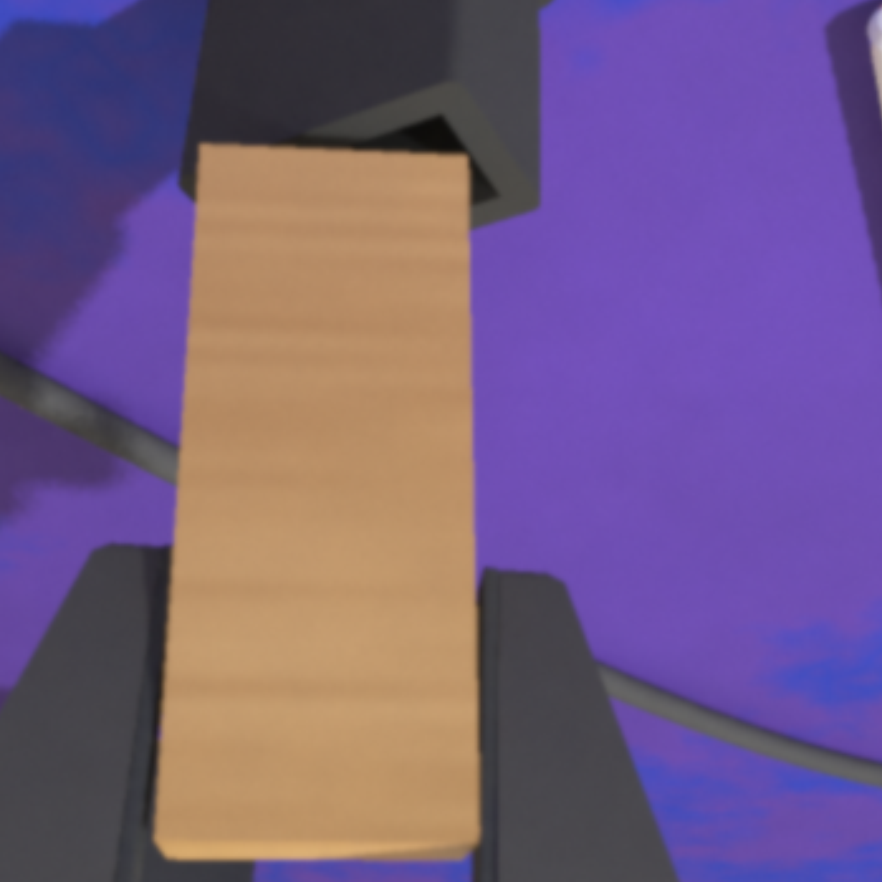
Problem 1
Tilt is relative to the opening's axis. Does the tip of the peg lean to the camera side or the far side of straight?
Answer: It leans to the camera side, by 9°.
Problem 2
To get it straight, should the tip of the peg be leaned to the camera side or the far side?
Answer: Lean it 9° to the far side.
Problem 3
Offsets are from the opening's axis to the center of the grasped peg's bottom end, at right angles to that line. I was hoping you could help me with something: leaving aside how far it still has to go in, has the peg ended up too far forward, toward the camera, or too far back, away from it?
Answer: forward
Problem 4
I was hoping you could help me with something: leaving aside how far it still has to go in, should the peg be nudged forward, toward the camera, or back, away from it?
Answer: back
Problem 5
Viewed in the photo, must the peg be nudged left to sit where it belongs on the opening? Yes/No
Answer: No
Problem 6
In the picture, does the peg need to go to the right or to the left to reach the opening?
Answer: It needs to go to the right.
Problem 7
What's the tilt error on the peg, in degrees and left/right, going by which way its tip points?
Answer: 3° left
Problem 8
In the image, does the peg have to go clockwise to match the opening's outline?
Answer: No.
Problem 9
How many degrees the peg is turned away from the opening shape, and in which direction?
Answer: 33° clockwise
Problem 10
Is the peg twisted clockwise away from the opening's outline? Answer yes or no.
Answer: Yes
